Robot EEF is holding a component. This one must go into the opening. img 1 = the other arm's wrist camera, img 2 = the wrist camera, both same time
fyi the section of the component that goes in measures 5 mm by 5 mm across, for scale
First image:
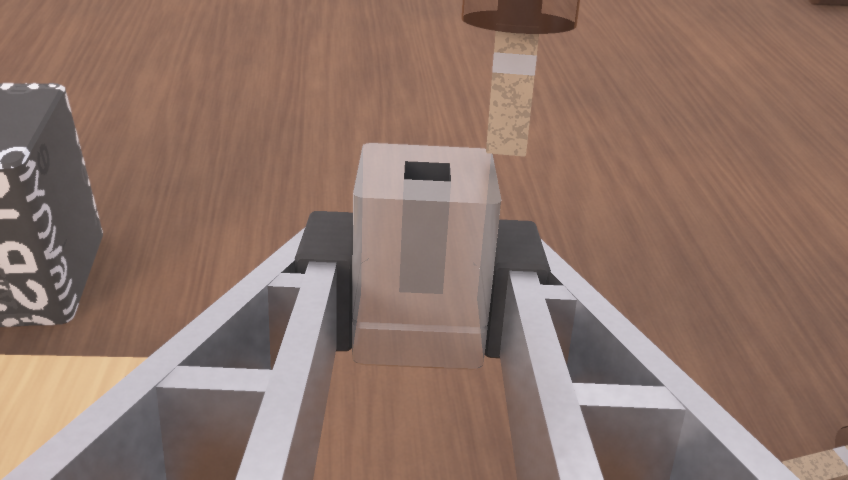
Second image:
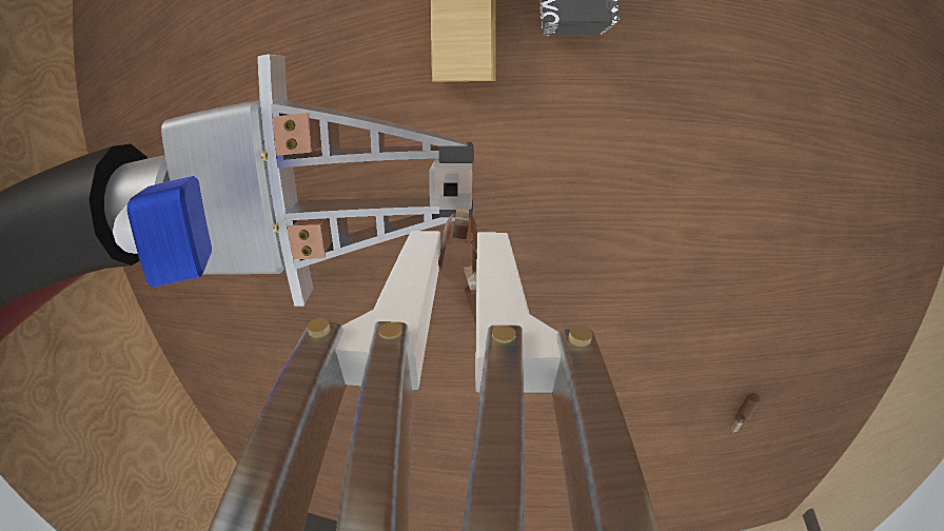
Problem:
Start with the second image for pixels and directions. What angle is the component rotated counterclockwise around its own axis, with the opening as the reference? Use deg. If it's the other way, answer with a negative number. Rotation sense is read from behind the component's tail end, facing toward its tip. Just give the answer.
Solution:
-8
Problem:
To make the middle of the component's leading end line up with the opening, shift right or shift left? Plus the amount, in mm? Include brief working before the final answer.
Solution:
Tip at [462, 214], opening at [450, 189]
Gap along the axis ≈ 1.7 mm
Pushed straight in, it lands at [462, 213]
Its miss has a component of 14.0 px right
Scale that way ≈ 2.47 px/mm
Offset = 14.0 / 2.47 = 5.7 mm
So: 5.7 mm left
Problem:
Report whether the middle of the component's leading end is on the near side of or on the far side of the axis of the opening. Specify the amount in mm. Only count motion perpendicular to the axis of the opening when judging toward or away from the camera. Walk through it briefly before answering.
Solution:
The second image: tip at [462, 214], opening at [450, 189]
The first image: tip at [506, 147], opening at [427, 171]
Let g be the gap along the axis, d the offset away from the second image's camera, and s the offset to the right in the second image
s ≈ 5.7 mm
In the second image it looks 9.2 mm out along the axis: 0.28 g + 0.96 d - 0.06 s = 9.2
In the first image it looks 3.5 mm out along the axis: 0.92 g - 0.03 d + 0.39 s = 3.5
Solving: g = 1.7 mm, d = 9.4 mm
So: 9.4 mm to the far side
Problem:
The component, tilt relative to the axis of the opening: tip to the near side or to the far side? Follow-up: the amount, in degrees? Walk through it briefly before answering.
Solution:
If it were straight, the component would be seen about 20° from end-on
It's seen about 19° from end-on
Its tail end leans 20 - 19 = 1° to the near side, so its tip points to the far side
So: 1° to the far side
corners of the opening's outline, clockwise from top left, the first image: [405, 161], [449, 163], [451, 181], [403, 179]
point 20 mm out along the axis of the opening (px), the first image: [436, 5]
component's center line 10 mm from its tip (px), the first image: [514, 71]
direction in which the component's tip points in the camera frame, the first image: [-0.04, 0.88, 0.48]
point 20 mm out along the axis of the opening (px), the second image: [447, 205]
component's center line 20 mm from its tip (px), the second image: [460, 233]
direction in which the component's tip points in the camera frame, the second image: [0.01, -0.45, 0.89]
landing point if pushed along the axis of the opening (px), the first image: [505, 160]
